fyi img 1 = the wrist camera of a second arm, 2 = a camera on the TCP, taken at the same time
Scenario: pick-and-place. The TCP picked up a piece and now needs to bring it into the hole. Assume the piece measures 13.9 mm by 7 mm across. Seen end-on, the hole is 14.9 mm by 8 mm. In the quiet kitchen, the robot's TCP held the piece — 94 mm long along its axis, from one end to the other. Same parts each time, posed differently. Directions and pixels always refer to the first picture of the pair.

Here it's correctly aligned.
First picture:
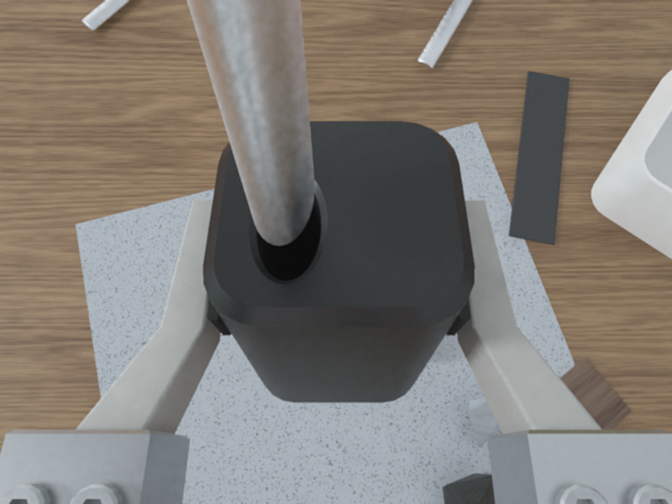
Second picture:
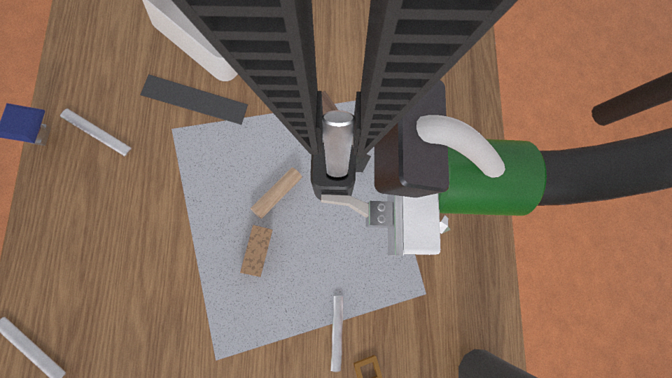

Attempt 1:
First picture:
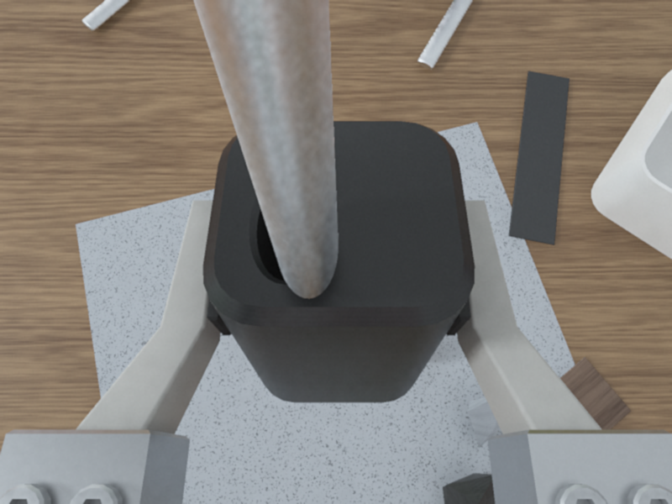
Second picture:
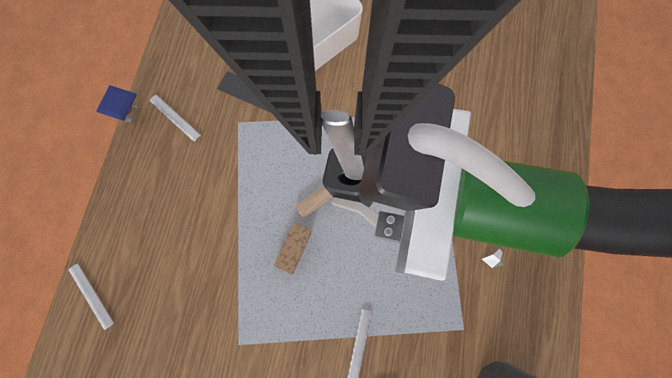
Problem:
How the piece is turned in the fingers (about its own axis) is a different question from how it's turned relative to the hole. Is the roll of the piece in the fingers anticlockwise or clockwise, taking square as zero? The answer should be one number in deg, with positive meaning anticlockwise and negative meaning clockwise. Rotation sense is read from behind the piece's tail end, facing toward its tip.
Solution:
-8
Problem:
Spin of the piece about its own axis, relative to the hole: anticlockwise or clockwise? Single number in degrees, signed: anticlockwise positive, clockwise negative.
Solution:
4
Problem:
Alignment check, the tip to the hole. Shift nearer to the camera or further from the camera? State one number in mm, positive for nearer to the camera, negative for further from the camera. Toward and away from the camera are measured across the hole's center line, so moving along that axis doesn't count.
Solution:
-4.4
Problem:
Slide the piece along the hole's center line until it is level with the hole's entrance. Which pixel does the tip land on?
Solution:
(308, 252)
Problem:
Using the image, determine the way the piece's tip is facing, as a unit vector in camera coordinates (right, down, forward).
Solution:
[0.02, 0.43, 0.90]
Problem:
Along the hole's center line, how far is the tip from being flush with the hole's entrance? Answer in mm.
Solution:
2.0 mm

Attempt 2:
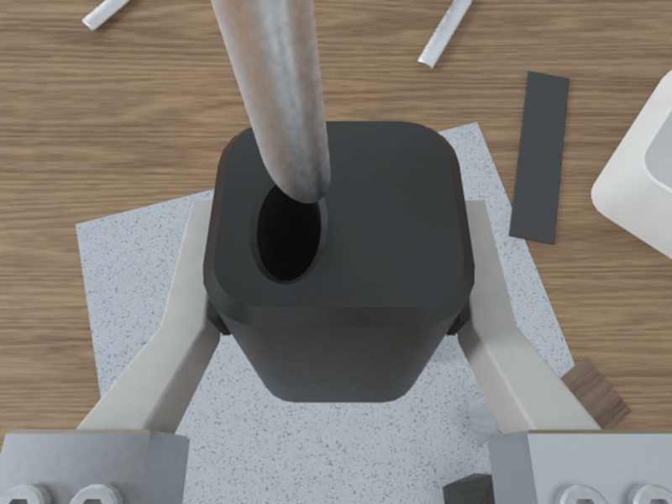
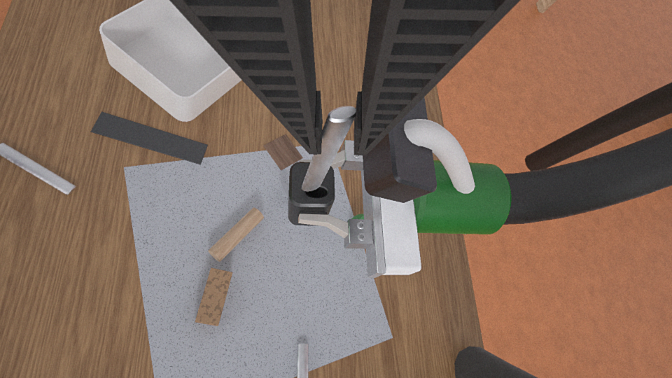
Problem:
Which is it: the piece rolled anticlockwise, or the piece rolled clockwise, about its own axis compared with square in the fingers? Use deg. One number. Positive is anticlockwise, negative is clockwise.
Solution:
25
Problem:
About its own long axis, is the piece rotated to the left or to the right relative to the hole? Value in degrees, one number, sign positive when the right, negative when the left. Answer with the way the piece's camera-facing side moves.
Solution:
22
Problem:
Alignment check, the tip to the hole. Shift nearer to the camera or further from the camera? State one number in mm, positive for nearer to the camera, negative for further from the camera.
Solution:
3.9
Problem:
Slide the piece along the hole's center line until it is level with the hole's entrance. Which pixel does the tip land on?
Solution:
(299, 195)
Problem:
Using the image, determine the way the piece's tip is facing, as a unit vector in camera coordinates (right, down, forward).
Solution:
[0.04, 0.41, 0.91]
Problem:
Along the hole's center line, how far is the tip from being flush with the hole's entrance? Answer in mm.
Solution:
7.5 mm

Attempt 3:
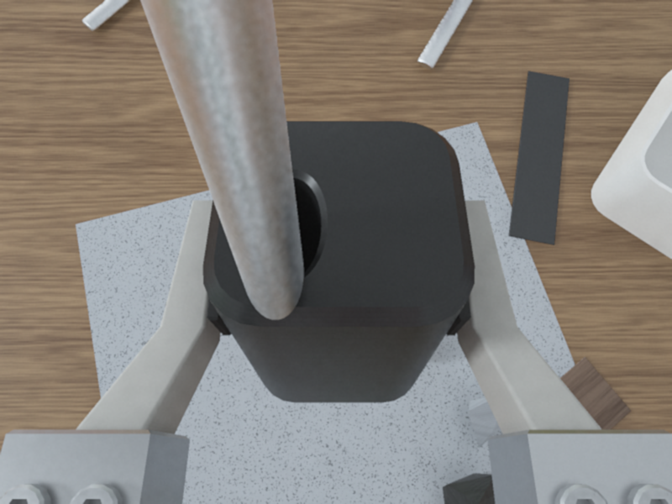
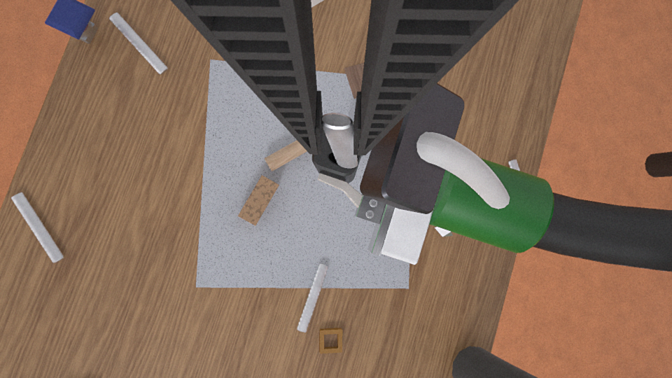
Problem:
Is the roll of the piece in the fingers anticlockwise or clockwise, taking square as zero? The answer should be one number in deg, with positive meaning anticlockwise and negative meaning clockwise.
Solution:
-8
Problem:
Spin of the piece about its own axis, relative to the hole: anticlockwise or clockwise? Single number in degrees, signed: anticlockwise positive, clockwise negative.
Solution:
9
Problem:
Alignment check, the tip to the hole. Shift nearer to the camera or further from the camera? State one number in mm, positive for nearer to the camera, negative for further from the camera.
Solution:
-5.8
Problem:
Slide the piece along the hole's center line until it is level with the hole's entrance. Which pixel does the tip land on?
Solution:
(273, 269)
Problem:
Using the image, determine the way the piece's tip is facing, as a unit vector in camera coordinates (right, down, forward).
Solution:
[-0.01, 0.52, 0.86]
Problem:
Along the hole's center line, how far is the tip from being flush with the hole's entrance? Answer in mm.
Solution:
0.5 mm
